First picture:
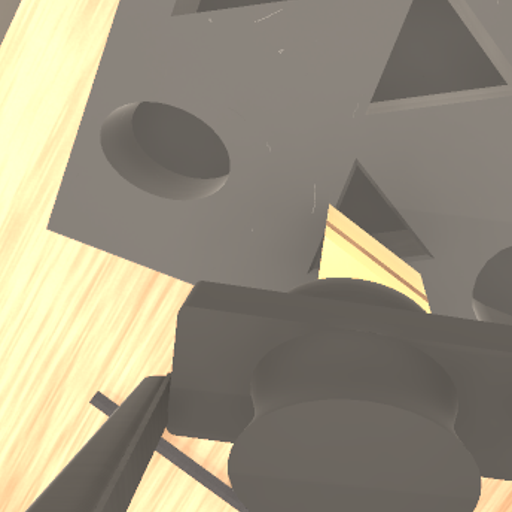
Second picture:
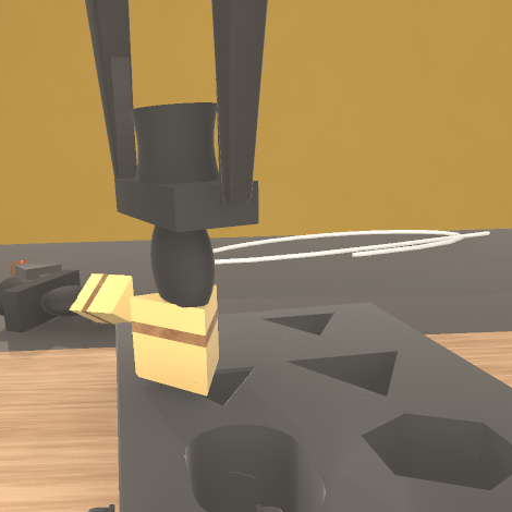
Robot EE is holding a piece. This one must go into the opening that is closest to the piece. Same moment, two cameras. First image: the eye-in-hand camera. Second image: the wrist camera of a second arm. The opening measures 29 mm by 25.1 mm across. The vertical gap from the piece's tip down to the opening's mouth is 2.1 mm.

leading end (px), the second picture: (187, 377)
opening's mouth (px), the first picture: (365, 231)
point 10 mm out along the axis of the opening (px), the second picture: (211, 351)
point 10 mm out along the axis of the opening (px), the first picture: (366, 244)
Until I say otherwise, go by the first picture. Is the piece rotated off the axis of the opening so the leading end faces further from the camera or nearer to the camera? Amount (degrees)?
0°
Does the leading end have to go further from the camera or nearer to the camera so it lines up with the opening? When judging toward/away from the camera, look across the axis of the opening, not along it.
nearer
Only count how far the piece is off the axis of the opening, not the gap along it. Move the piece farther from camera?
No
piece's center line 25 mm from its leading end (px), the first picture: (354, 304)
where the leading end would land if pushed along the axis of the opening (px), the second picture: (188, 383)
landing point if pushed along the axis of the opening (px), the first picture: (354, 259)
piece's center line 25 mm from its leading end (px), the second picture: (183, 299)
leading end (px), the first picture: (354, 262)
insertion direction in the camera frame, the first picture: [0.00, -0.22, 0.97]
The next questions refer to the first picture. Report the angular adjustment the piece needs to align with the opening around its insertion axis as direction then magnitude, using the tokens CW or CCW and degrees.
CW 14
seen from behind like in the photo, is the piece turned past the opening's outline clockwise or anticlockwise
anticlockwise
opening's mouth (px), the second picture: (213, 381)
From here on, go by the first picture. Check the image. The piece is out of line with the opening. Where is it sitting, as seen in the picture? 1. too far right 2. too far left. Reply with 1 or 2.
2
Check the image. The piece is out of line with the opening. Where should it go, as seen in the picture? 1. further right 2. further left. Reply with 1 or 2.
1
